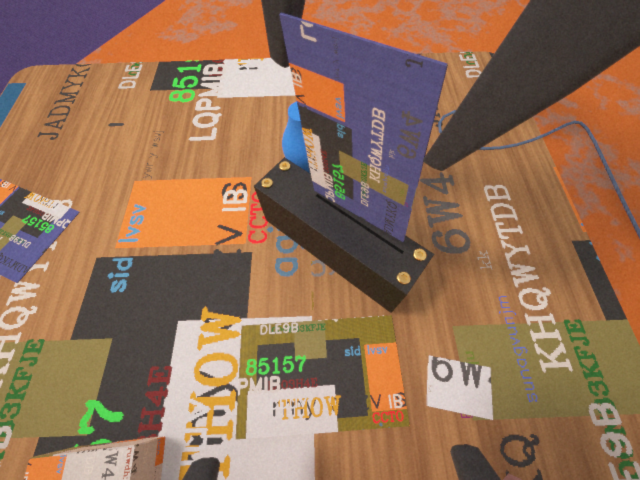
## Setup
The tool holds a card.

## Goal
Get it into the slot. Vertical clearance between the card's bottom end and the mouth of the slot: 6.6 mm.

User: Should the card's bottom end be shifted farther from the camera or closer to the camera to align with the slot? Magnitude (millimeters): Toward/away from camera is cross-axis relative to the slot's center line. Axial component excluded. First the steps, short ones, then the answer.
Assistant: Leading end at [356, 214], slot at [357, 222]
Gap along the axis ≈ 6.6 mm
Pushed straight in, it lands at [355, 220]
Its miss has a component of 1.6 px farther from the camera
Scale that way ≈ 1.69 px/mm
Offset = 1.6 / 1.69 = 0.9 mm
=> 0.9 mm closer
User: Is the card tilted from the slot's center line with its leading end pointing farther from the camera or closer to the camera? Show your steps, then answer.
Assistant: If it were straight, the card would be seen about 30° from end-on
It's seen about 34° from end-on
Its tail end leans 34 - 30 = 4° farther from the camera, so its leading end points closer to the camera
=> closer
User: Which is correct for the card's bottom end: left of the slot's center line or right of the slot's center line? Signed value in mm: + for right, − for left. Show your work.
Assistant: Leading end at [356, 214], slot at [357, 222]
Gap along the axis ≈ 6.6 mm
Pushed straight in, it lands at [355, 220]
Its miss has a component of 2.9 px left
Scale that way ≈ 1.94 px/mm
Offset = 2.9 / 1.94 = 1.5 mm
=> -1.5
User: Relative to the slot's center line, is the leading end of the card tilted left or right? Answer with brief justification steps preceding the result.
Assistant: Leading end at [356, 214]
50 mm back along its center line: [354, 137]
If it were straight, that would be at [367, 145]
The difference has a component of 14.1 px left
At about 2.77 px/mm, that's 14.1 / 2.77 = 5.1 mm
Its tail end leans asin(5.1 / 50) = 6° that way, so its leading end points right
=> right
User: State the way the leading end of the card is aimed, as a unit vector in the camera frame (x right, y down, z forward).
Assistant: [0.10, 0.52, 0.85]
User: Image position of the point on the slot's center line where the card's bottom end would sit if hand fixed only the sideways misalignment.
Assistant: [358, 216]
